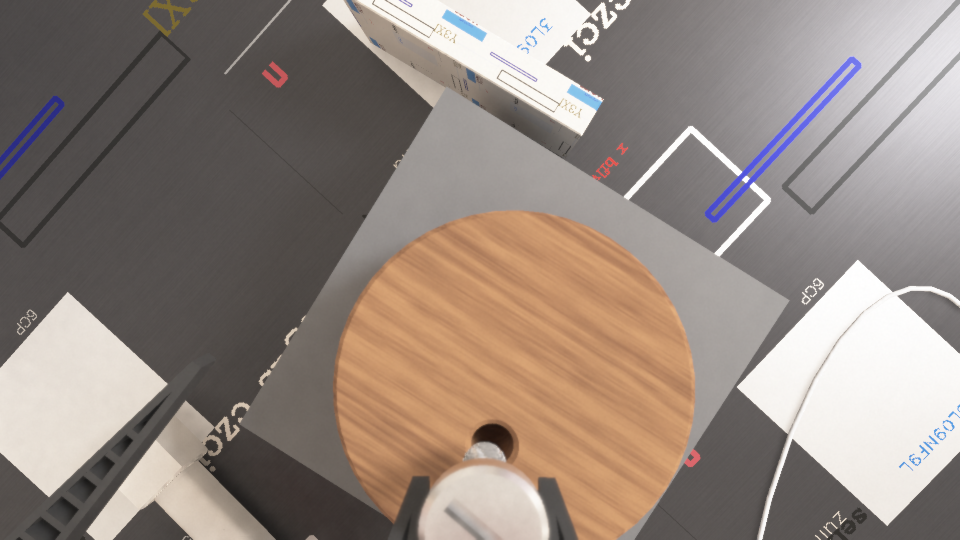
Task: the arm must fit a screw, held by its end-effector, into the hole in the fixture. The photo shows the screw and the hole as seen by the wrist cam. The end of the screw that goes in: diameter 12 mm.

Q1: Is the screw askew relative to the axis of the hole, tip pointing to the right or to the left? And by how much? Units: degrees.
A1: 0.7° left
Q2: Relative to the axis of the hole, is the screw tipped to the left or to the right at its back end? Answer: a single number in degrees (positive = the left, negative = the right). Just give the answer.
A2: -0.7
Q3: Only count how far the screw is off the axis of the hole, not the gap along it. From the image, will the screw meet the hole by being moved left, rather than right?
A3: No
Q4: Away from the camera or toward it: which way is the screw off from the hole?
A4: away
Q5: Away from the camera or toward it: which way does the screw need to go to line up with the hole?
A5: toward
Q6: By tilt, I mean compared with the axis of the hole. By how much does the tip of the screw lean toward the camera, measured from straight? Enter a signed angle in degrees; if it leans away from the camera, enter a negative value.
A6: -8.0°
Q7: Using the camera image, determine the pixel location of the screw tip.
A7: [484, 463]
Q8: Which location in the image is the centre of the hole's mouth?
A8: [492, 446]
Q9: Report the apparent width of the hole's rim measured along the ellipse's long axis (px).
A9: 43
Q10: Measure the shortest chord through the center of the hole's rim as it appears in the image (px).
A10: 42
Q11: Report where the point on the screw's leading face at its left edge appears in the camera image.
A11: [463, 461]
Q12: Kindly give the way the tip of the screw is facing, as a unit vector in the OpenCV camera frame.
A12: [0.01, 0.11, 0.99]
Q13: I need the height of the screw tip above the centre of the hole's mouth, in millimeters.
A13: 12
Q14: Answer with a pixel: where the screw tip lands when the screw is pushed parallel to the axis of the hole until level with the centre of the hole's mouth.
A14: [485, 450]
